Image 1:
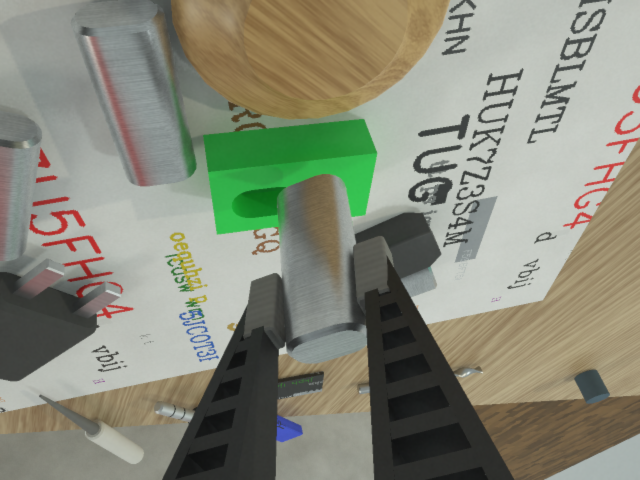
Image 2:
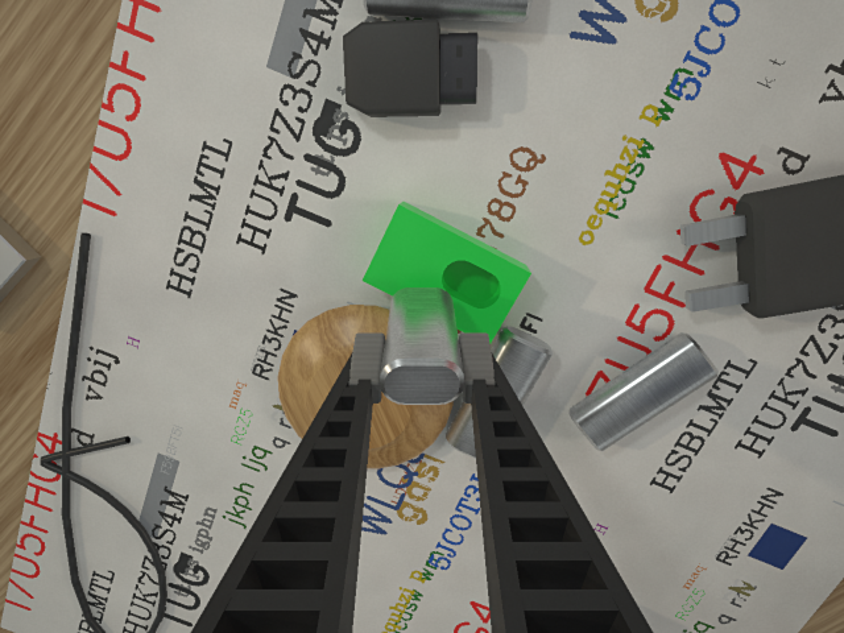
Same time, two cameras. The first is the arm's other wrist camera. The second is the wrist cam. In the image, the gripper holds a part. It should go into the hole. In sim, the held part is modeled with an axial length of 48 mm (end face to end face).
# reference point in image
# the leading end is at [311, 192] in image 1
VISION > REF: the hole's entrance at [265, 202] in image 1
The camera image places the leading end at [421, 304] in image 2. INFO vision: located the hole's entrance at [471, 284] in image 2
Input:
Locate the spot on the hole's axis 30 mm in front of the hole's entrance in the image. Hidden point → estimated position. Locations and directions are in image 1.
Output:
[283, 288]
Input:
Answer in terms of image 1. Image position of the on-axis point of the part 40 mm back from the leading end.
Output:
[325, 315]
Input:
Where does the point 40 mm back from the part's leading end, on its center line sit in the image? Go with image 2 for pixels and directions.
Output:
[421, 366]
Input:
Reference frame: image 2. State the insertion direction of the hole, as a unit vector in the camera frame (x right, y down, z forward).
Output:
[0.08, -0.28, 0.96]
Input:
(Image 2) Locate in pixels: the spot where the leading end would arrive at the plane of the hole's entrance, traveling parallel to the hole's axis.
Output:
[423, 298]
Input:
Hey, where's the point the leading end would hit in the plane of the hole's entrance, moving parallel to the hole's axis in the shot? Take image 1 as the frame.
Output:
[305, 171]
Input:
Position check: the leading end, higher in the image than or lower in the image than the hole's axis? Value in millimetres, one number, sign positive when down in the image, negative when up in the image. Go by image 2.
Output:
5
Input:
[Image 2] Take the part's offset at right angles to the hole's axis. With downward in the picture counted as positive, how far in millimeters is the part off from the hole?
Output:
+5 mm
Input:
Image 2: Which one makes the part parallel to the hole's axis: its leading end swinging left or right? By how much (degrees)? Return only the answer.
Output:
right, 4.3°
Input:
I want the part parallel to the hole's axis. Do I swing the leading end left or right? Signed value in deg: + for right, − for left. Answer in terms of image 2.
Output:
4.3
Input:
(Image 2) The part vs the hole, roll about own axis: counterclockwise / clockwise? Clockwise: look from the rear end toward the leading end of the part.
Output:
counterclockwise
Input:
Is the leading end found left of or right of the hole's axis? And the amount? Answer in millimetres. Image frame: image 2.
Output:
left, 15 mm
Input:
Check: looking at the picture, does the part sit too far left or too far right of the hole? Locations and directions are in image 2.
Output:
Too far left
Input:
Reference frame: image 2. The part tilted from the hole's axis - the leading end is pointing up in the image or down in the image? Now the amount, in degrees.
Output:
up, 7.0°
